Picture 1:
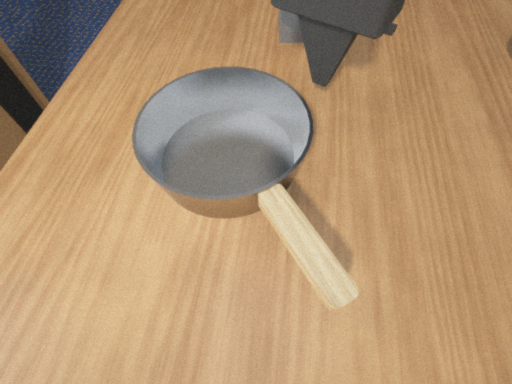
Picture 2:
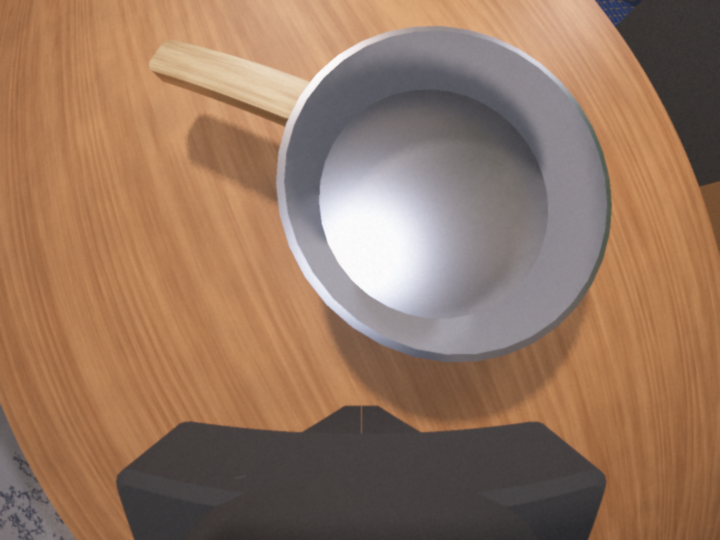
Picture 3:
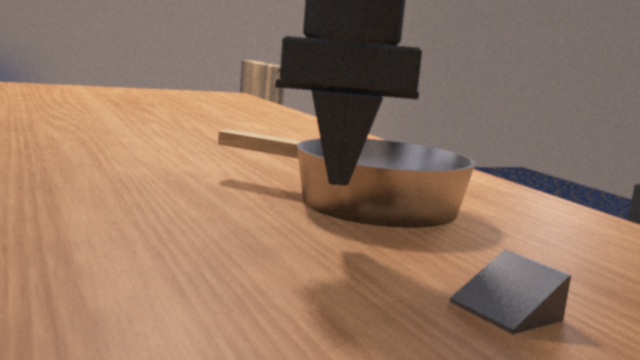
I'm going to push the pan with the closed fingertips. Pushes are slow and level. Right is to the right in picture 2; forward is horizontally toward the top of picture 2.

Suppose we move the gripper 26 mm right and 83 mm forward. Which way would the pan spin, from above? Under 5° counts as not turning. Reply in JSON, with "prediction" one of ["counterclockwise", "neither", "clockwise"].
{"prediction": "neither"}

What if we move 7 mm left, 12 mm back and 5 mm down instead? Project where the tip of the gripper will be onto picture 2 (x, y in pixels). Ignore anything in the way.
(345, 432)

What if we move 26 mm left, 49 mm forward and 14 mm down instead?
(307, 307)

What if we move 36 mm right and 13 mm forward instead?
(438, 385)

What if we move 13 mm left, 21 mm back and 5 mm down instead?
(334, 447)

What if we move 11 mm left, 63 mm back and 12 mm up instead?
(339, 531)

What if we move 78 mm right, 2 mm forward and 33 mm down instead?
(495, 382)

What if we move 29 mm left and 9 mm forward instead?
(297, 395)

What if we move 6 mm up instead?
(361, 419)
